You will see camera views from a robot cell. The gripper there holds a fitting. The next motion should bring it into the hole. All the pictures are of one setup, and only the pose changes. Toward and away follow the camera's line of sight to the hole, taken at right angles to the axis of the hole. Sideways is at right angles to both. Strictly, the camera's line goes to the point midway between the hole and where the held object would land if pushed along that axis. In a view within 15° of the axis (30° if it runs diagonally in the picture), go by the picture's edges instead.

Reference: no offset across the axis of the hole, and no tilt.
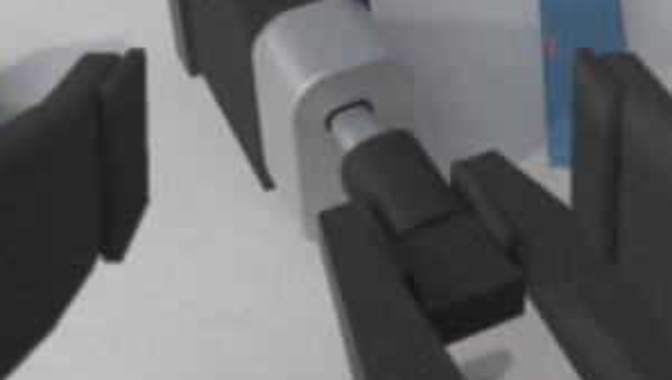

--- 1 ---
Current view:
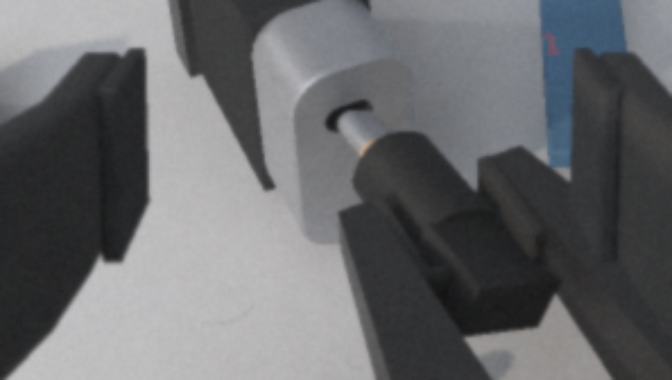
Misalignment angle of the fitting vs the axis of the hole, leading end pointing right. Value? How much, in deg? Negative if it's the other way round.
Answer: -5
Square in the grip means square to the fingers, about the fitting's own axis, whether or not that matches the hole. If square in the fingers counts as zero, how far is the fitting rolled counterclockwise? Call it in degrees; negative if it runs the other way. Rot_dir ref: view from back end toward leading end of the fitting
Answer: -26
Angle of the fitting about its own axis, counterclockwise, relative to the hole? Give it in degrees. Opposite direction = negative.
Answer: -26
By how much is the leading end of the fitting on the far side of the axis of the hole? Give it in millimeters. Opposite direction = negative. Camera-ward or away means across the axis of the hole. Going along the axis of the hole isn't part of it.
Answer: -1.2
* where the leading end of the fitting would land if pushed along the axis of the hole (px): [349, 110]

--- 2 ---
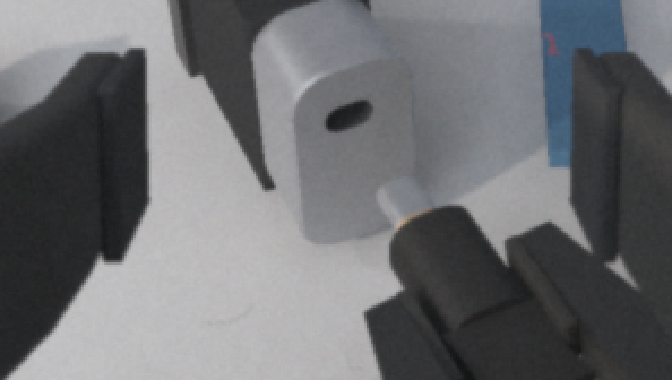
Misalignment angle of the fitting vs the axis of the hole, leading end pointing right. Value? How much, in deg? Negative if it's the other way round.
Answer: 0
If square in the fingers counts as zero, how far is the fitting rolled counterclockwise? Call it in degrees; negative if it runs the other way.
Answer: -8
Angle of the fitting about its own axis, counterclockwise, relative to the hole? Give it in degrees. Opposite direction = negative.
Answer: 0
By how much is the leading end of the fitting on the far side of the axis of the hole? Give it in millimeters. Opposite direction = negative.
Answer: -0.3
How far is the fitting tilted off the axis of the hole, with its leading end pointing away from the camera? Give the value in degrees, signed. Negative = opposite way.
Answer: 0
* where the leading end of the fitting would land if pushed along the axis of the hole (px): [348, 115]

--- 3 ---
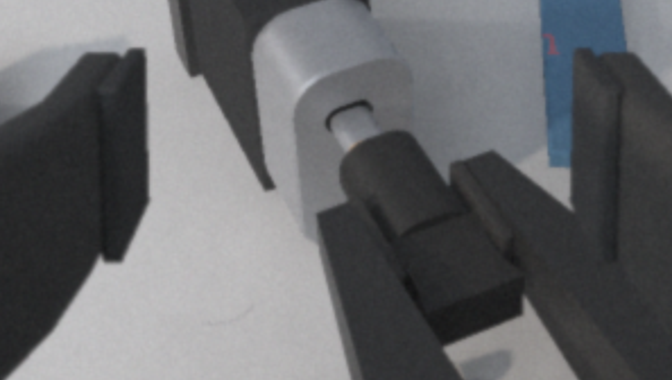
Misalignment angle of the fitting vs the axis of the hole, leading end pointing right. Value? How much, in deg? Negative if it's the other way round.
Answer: 0
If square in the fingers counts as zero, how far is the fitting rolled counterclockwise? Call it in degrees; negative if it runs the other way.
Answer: 0
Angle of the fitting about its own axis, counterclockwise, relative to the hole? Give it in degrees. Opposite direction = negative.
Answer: 0
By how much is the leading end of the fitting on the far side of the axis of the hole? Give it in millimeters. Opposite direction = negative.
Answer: +0.2
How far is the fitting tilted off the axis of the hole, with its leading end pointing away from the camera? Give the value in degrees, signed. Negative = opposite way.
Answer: 0
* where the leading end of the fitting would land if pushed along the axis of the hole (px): [349, 117]

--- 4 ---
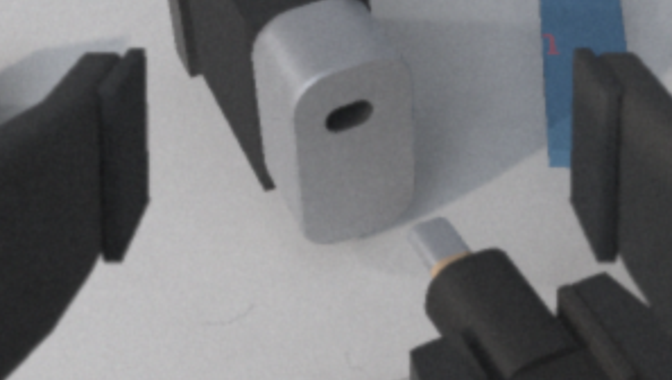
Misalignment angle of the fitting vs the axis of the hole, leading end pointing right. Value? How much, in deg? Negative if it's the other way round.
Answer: -2
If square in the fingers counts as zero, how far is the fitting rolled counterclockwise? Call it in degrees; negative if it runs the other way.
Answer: -6
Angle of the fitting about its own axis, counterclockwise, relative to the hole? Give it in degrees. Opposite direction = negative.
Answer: -6
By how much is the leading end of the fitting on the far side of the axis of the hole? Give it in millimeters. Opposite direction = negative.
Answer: -1.7
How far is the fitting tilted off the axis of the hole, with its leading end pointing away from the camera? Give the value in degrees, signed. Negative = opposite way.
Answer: -1
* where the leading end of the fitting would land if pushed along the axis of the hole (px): [347, 108]

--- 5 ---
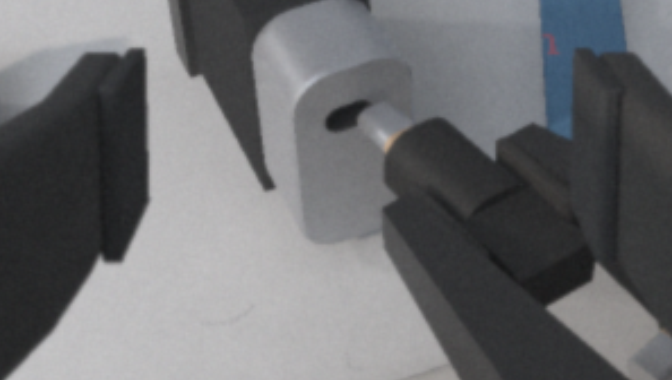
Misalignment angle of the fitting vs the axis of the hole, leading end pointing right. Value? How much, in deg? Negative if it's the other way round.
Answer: -11
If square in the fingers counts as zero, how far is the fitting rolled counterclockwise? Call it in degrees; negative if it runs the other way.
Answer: -6
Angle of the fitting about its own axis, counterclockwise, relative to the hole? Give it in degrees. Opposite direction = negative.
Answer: -6
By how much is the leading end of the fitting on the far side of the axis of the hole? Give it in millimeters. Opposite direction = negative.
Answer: +1.7
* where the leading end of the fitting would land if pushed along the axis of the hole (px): [371, 109]

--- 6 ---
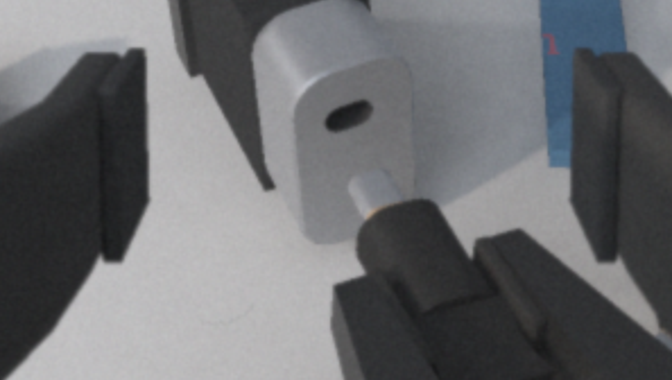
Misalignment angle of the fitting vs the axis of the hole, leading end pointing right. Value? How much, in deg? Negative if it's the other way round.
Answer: +2
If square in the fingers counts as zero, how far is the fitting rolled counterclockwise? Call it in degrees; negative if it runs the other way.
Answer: 0
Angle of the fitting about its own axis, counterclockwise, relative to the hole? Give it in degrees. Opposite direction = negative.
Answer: -7
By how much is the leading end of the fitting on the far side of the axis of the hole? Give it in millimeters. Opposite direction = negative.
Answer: -2.2
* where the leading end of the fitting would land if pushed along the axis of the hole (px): [329, 118]

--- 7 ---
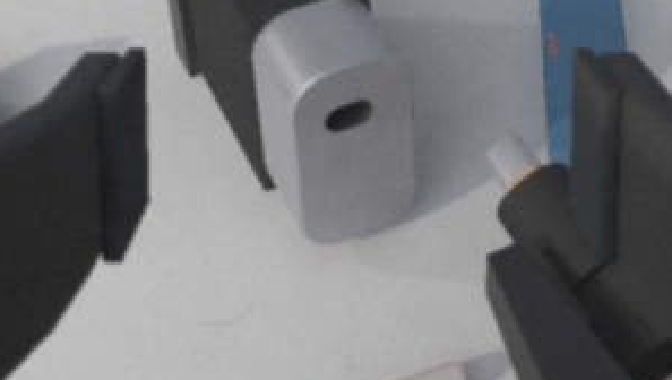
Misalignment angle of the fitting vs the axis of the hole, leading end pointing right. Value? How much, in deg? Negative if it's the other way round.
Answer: +1
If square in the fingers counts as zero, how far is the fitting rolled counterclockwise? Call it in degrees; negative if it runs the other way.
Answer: +31
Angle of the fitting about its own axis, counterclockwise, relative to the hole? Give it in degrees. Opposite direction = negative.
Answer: +31
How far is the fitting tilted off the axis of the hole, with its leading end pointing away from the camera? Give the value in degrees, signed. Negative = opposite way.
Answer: -1
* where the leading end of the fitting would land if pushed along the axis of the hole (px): [450, 80]
